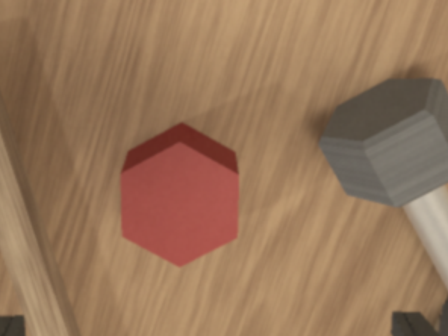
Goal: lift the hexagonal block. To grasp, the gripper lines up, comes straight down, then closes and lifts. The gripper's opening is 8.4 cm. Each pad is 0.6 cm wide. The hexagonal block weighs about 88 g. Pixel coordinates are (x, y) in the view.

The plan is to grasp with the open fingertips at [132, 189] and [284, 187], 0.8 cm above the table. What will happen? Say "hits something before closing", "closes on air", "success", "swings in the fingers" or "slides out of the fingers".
hits something before closing
